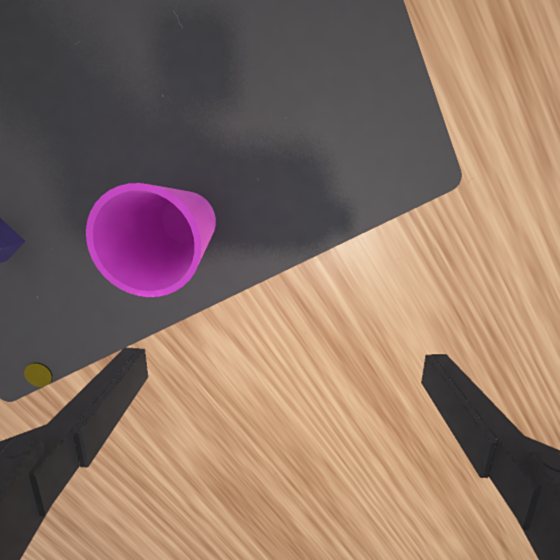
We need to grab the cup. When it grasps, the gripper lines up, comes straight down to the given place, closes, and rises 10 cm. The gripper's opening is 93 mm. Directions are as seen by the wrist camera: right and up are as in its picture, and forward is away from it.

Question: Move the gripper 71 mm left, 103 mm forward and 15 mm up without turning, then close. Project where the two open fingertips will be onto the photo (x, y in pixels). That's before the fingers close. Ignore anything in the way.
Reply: [97, 301] and [243, 303]

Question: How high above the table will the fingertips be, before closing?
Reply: 58 mm

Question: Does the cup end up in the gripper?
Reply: No.

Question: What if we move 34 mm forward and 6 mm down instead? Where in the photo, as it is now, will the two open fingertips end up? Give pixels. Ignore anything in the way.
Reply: [177, 356] and [390, 361]

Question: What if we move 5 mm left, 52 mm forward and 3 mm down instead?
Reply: [176, 343] and [367, 347]
